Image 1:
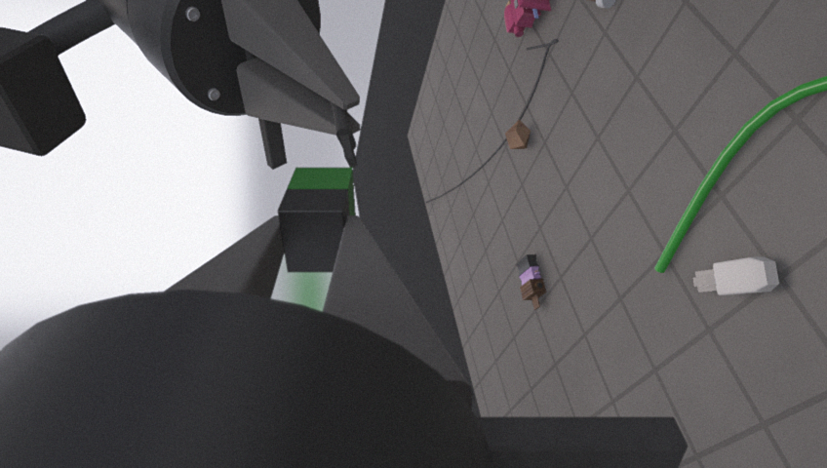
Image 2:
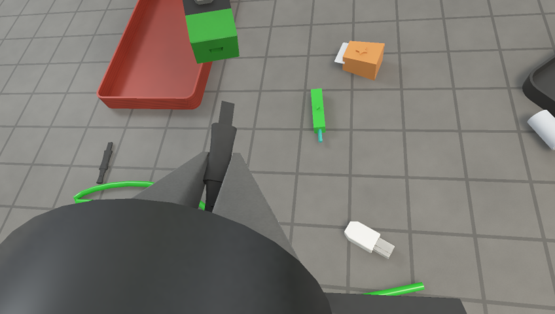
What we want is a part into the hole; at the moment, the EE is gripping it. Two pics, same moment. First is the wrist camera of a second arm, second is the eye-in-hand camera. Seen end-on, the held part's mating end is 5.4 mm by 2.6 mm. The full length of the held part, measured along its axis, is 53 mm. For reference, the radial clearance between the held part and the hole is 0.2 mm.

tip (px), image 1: (351, 162)
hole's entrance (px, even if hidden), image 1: (327, 196)
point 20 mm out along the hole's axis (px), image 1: (336, 165)
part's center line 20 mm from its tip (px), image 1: (343, 125)
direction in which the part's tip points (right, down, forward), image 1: [0.22, 0.74, -0.64]
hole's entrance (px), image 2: (216, 50)
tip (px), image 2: (227, 103)
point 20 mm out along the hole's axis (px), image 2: (225, 93)
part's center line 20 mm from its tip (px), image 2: (221, 145)
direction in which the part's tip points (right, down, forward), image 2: [0.04, -0.87, 0.49]
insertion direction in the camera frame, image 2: [-0.22, -0.94, 0.26]
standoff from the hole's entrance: 22.2 mm
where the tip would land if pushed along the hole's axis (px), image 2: (217, 56)
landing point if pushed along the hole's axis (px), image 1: (343, 196)
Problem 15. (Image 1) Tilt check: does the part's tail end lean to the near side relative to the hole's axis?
yes
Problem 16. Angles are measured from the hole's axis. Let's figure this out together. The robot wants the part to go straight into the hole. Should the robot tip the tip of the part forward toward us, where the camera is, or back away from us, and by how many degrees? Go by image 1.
Forward toward us, 11 degrees.
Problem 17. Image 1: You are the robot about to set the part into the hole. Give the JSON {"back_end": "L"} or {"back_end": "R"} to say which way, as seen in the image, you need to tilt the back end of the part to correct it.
{"back_end": "R"}
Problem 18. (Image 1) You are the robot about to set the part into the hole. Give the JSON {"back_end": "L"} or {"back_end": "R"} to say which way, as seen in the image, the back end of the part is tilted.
{"back_end": "L"}
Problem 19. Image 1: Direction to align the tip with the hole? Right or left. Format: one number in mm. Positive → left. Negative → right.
4.5
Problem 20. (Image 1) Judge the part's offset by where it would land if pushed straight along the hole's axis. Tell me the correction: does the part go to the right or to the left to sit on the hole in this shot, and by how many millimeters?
To the left, 4.5 millimeters
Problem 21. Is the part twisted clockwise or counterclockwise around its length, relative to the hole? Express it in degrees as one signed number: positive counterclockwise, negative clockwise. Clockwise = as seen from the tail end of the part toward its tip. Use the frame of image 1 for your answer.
-18
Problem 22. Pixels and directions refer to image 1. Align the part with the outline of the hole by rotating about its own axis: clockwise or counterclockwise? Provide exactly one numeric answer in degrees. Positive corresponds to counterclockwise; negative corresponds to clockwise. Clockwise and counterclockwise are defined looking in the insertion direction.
18
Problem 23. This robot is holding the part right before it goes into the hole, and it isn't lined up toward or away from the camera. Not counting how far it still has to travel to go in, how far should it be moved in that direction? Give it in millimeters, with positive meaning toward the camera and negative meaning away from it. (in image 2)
+4.7 mm
